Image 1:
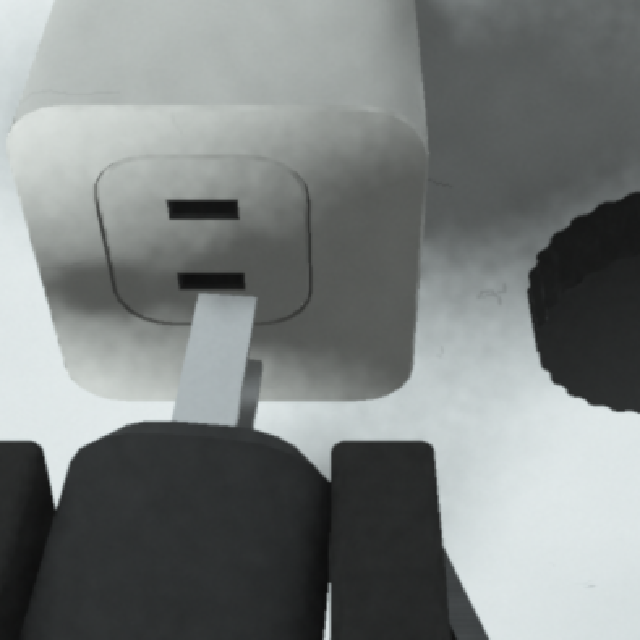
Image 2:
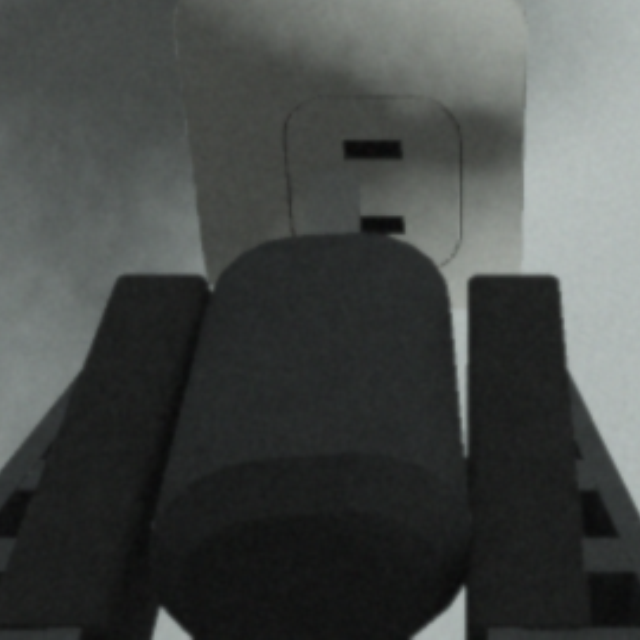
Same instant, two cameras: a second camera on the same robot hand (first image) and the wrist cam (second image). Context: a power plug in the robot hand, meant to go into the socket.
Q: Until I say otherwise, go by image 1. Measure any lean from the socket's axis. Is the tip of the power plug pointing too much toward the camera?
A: Yes

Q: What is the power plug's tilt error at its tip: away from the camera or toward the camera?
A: The tip is off by 4° toward the camera.

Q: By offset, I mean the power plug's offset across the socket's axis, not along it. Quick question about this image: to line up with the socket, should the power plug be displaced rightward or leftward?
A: It should be displaced leftward.

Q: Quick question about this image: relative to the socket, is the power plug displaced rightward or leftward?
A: It's displaced rightward.

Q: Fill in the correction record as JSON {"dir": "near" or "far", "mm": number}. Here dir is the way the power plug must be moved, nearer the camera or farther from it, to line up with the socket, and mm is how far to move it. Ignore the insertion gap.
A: {"dir": "near", "mm": 2.5}

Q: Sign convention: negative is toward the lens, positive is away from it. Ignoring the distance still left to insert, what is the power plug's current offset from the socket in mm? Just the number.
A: 2.5

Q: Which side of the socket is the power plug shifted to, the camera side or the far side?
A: The far side, 2.5 mm.

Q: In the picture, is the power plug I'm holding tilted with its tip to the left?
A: No

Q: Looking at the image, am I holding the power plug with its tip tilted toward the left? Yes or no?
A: No
